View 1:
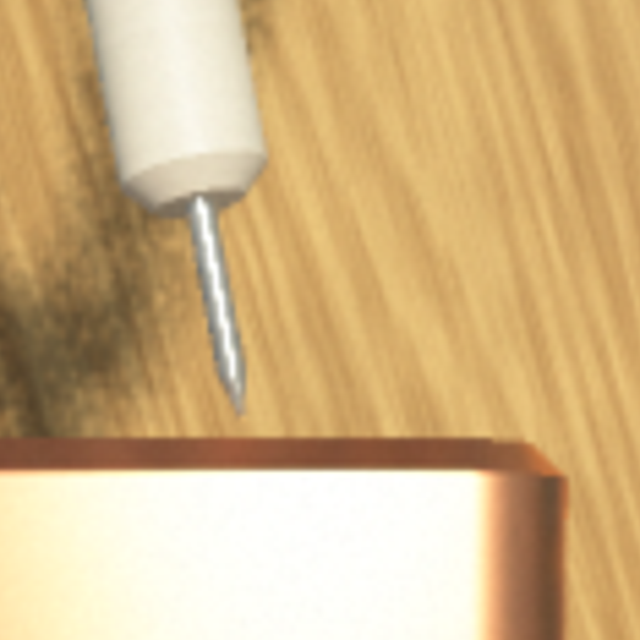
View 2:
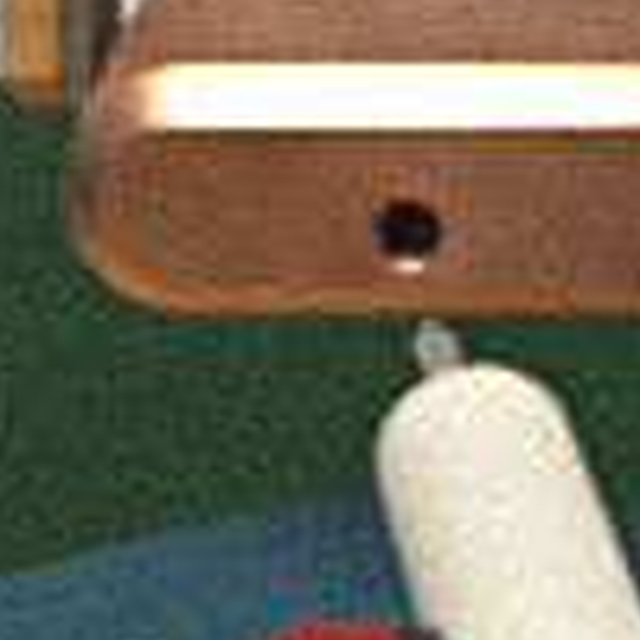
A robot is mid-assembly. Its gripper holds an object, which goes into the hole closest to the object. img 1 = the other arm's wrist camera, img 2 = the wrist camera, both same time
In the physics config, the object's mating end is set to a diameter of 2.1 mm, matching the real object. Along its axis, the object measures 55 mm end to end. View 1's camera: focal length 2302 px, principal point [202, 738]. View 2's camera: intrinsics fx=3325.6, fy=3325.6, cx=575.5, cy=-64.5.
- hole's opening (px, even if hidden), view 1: [259, 446]
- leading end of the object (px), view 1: [240, 417]
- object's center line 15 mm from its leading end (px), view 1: [200, 206]
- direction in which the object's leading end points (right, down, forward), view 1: [0.19, 0.98, -0.03]
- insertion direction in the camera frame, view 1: [0.00, 1.00, 0.05]
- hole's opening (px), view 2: [407, 232]
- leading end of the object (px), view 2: [426, 321]
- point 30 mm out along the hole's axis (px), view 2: [377, 435]
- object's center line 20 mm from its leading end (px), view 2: [482, 482]
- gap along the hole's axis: 2.4 mm
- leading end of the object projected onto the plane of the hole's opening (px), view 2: [428, 306]
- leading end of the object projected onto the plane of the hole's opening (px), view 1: [240, 452]

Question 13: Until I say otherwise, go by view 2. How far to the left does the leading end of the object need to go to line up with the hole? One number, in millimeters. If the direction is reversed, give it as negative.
1.8

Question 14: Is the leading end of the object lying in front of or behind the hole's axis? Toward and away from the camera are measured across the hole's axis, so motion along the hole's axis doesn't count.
behind

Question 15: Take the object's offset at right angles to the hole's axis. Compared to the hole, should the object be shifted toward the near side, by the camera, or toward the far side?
Toward the near side, 4.4 mm.

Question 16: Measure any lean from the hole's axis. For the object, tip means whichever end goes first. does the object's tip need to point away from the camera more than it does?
yes

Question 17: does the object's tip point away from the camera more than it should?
no

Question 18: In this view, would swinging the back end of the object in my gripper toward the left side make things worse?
No

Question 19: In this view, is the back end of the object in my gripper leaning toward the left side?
No

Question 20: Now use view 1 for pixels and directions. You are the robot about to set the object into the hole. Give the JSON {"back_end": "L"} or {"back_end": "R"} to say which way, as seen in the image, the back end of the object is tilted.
{"back_end": "L"}

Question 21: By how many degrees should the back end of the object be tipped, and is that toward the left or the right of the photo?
11°, toward the right.
